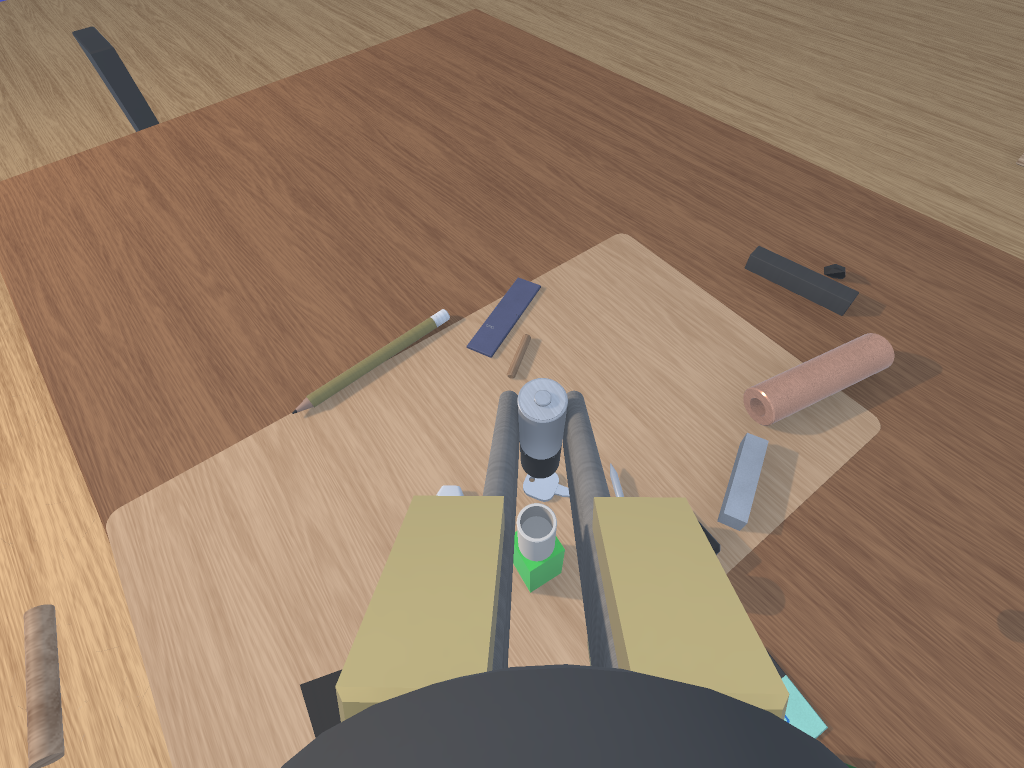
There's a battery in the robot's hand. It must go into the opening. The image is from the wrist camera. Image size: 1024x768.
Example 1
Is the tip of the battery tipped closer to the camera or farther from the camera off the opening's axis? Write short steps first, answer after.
Tip at [540, 460]
50 mm back along its center line: [542, 399]
If it were straight, that would be at [541, 382]
The difference has a component of 16.2 px closer to the camera
At about 2.9 px/mm, that's 16.2 / 2.9 = 5.6 mm
Its upper end leans asin(5.6 / 50) = 6° that way, so its tip points farther from the camera
Final answer: Farther
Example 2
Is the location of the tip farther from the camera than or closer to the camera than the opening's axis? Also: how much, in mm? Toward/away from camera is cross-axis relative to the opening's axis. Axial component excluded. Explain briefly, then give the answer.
Tip at [540, 460], opening at [536, 521]
Gap along the axis ≈ 62.1 mm
Pushed straight in, it lands at [538, 519]
Its miss has a component of 2.1 px farther from the camera
Scale that way ≈ 2.09 px/mm
Offset = 2.1 / 2.09 = 1.0 mm
Final answer: Farther, 1.0 mm
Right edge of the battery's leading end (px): [559, 460]
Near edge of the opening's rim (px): [536, 538]
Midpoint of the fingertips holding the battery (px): [541, 420]
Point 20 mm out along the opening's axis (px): [537, 505]
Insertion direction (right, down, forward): [0.02, 0.58, 0.82]
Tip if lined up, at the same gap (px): [537, 462]
